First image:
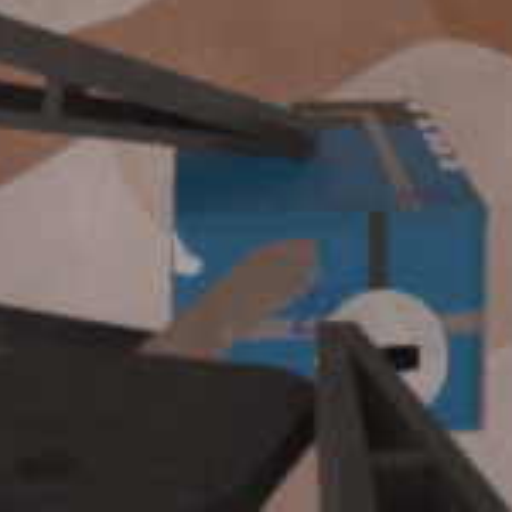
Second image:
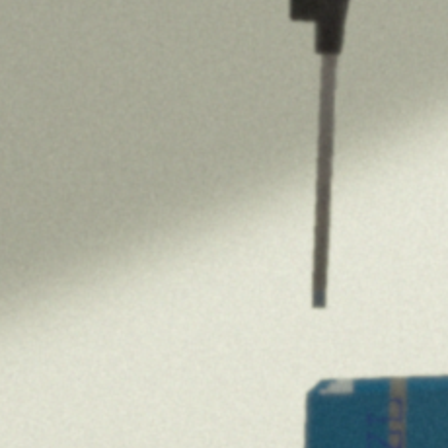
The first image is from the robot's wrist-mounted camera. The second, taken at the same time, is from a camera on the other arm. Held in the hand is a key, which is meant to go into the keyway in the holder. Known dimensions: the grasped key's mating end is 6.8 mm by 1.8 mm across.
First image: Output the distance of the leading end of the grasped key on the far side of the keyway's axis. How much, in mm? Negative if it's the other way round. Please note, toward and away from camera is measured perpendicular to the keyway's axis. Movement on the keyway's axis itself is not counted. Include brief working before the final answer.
The first image: tip at (304, 249), keyway at (381, 358)
The second image: tip at (319, 306), keyway at (416, 375)
Let g be the gap along the axis, d the offset away from the first image's camera, and s the offset to the right in the first image
s ≈ -4.1 mm
In the first image it looks -11.0 mm out along the axis: 0.32 g + 0.95 d + 0.03 s = -11.0
In the second image it looks 8.8 mm out along the axis: 1.0 g = 8.8
Solving: g = 8.8 mm, d = -14.4 mm
So: -14.4
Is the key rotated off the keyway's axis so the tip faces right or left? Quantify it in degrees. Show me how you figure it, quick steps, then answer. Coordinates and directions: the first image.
Tip at (304, 249)
50 mm back along its center line: (71, 466)
If it were straight, that would be at (354, 460)
The difference has a component of 279.7 px left
At about 15.72 px/mm, that's 279.7 / 15.72 = 17.8 mm
Its back end leans asin(17.8 / 50) = 21° that way, so its tip points right
So: Right, 21°
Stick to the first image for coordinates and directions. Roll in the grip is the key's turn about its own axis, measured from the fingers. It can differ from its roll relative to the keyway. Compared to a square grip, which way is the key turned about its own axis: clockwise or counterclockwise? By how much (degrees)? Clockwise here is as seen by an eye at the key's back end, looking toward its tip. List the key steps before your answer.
Across its tip, its midline runs from (303, 260) to (304, 239)
Square in the fingers, that would run from (303, 260) to (304, 239)
So it's rolled about 0°
So: 0°
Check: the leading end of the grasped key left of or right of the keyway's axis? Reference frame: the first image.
Left
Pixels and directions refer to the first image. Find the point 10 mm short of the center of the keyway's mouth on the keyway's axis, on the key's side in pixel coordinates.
(393, 395)
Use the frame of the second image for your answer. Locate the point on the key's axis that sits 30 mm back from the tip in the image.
(329, 70)
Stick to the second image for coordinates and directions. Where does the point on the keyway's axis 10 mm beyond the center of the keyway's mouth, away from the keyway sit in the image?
(417, 299)
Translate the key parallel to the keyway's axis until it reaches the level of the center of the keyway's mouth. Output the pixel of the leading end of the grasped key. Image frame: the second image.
(316, 379)
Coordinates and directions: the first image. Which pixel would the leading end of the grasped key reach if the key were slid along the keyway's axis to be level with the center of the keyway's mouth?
(298, 224)
